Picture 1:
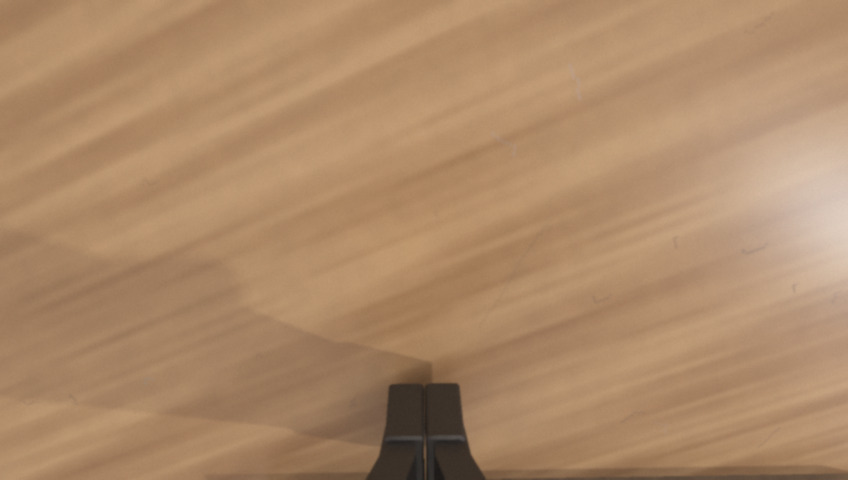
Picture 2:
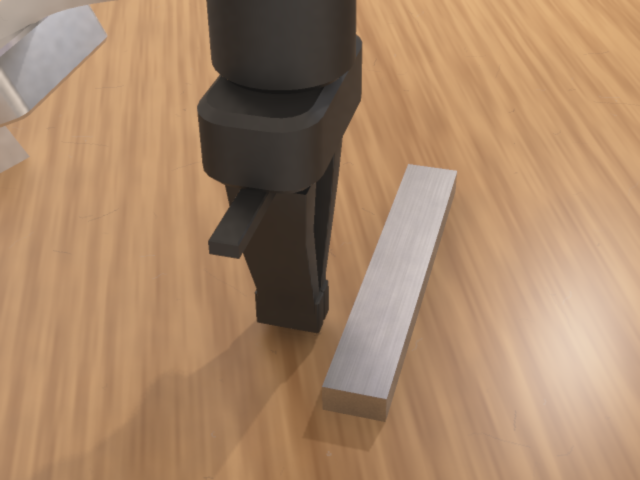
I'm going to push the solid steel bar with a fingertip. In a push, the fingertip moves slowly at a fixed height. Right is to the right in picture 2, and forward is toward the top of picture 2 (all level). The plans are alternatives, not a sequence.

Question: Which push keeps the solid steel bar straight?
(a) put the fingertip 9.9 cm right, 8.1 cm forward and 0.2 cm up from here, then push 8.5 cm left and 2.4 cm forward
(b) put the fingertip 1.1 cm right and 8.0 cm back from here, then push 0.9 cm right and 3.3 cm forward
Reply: (b)
